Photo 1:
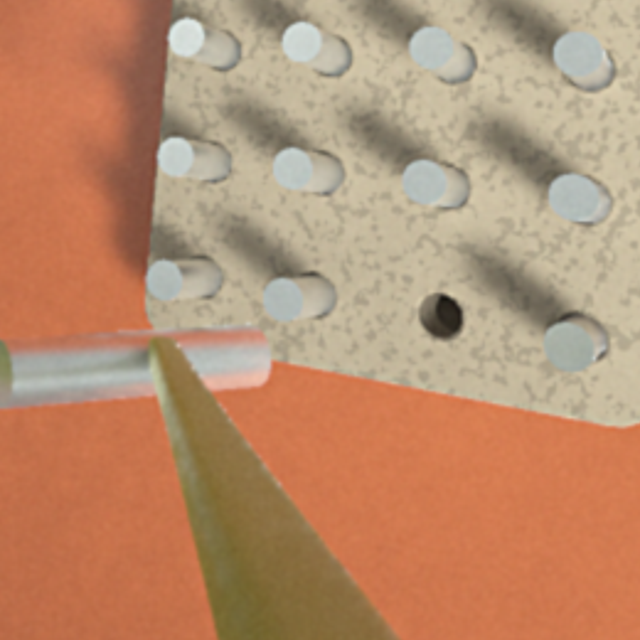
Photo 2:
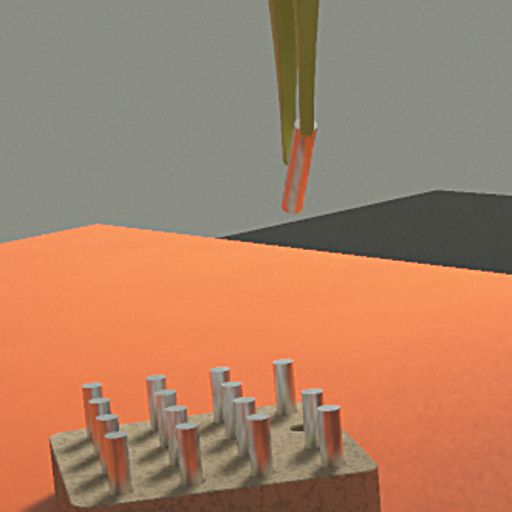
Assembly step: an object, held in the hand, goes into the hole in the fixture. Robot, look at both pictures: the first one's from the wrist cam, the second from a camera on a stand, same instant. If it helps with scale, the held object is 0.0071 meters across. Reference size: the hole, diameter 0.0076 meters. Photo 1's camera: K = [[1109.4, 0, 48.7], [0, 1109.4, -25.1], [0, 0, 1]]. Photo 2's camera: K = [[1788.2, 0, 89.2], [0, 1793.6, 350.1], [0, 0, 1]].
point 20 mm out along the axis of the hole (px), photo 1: [413, 323]
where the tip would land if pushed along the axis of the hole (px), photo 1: [401, 316]
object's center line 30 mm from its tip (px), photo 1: [26, 371]
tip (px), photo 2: [291, 206]
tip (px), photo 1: [252, 355]

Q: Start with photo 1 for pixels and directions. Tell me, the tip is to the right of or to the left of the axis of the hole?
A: left
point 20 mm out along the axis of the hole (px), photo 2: [296, 370]
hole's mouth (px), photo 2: [300, 427]
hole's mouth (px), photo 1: [439, 315]
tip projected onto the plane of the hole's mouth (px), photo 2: [308, 432]

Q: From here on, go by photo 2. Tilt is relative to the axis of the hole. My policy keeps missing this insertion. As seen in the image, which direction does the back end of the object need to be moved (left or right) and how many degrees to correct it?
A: Left, 11 degrees

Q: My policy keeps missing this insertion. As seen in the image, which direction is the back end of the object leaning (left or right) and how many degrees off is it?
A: Right, 11 degrees
